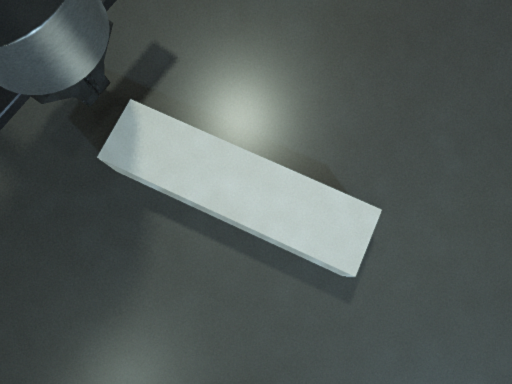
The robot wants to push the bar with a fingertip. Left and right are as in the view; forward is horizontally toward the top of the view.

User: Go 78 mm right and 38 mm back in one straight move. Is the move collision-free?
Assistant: No.
